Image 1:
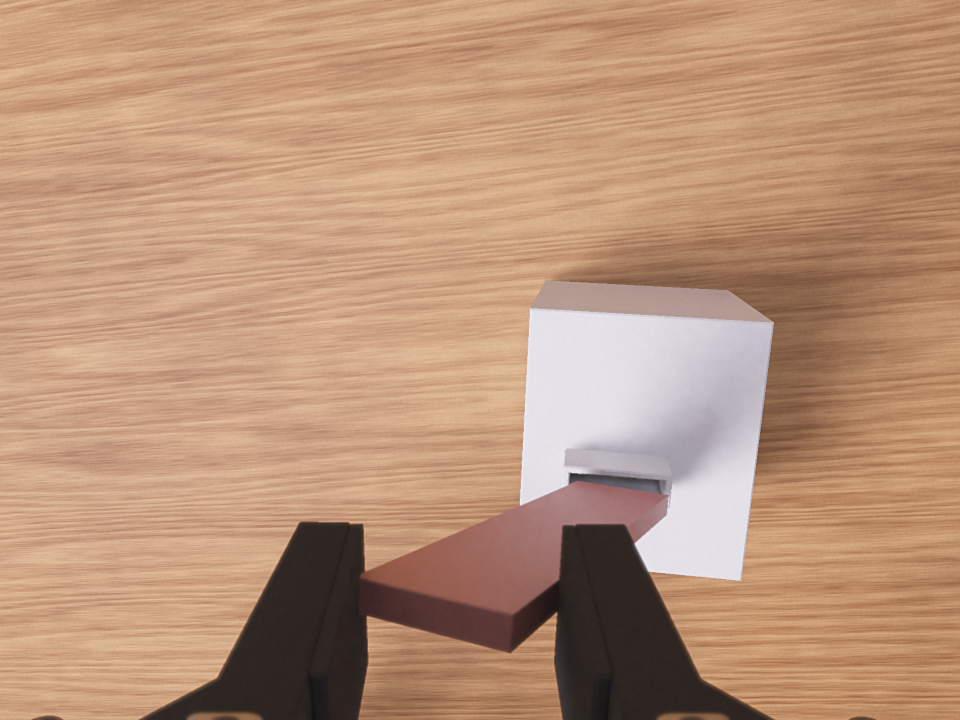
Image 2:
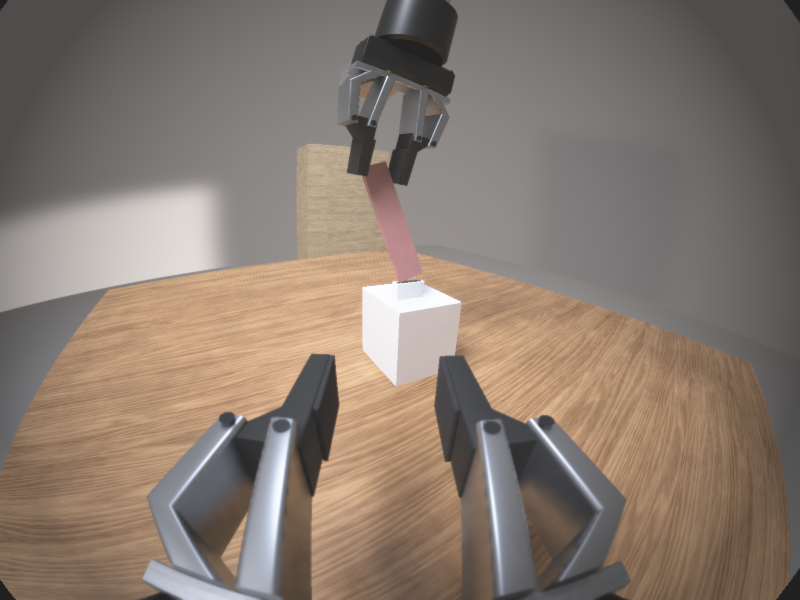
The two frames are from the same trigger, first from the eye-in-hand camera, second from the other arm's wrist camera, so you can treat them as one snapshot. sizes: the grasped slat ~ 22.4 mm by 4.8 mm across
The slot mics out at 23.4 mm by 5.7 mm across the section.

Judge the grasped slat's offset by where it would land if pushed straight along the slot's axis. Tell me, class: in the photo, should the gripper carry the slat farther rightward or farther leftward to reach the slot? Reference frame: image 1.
It should carry it farther leftward.
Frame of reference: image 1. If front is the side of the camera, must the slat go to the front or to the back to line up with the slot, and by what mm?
To the front, 1.0 mm.
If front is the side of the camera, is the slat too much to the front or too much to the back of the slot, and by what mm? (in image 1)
Too much to the back, 1.0 mm.
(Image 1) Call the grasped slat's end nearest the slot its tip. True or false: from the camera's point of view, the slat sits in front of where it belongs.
False
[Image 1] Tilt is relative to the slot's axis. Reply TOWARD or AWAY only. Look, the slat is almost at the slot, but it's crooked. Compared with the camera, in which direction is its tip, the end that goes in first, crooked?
AWAY
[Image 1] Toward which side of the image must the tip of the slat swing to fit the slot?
Left
